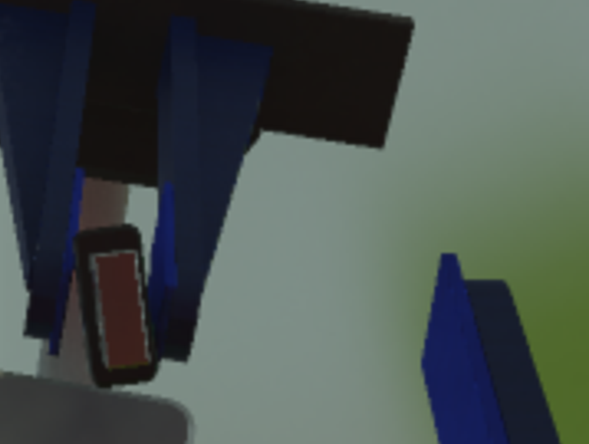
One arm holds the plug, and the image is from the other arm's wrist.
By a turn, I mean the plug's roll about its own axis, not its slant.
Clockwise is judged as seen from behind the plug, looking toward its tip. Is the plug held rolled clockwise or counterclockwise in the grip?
clockwise
